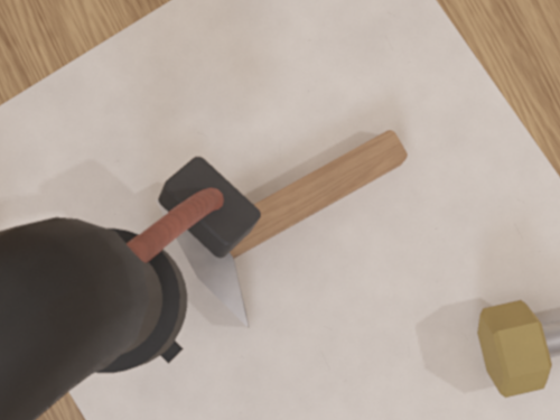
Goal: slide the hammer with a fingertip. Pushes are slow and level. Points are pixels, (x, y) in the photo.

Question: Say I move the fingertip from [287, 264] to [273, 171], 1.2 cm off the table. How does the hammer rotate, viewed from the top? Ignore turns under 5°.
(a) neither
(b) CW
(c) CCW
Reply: c
